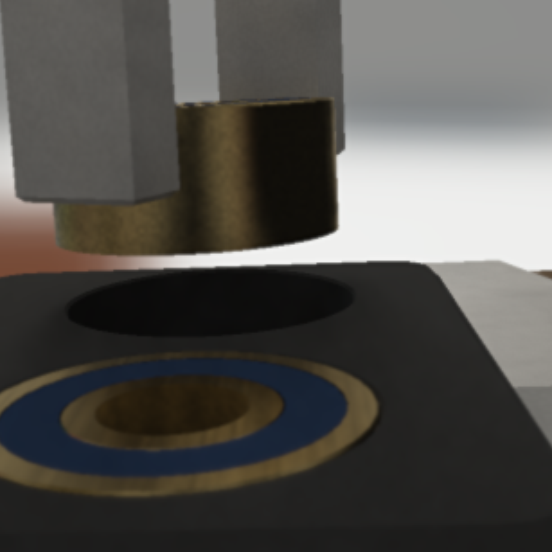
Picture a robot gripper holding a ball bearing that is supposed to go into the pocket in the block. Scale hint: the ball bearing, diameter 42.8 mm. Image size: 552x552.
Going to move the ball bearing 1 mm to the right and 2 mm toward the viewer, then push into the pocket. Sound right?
Yes. It's already straight, so go ahead.
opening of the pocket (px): (210, 298)
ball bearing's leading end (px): (198, 232)
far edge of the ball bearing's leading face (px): (197, 215)
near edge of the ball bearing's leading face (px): (198, 254)
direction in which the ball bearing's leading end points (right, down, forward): [0.05, 0.99, 0.13]
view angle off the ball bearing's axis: 82.2°
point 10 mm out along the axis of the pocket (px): (207, 233)

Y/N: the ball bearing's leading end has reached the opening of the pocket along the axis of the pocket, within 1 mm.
no
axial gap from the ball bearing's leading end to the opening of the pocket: 10 mm
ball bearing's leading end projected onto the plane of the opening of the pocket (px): (201, 295)
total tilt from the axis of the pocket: 1.5°
